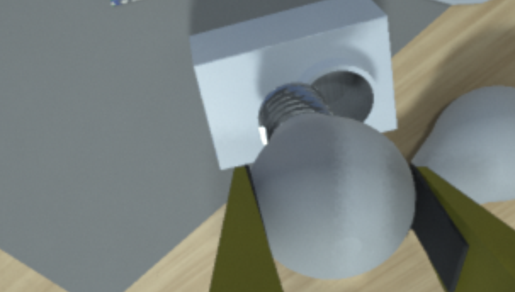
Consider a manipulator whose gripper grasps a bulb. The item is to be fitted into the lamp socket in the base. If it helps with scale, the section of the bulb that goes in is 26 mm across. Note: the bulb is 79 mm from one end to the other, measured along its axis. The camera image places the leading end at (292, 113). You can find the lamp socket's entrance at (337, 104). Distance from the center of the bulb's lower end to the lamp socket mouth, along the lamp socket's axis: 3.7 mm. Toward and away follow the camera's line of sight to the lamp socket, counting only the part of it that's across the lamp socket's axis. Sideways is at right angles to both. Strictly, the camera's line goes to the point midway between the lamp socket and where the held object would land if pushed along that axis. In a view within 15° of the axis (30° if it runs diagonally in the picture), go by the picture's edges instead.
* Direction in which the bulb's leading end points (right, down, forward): [0.00, -0.52, 0.85]
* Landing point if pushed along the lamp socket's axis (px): (290, 108)
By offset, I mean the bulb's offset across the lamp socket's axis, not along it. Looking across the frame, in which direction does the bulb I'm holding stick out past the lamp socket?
To the left.
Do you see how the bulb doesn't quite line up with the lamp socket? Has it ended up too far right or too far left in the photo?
It's ended up too far left.
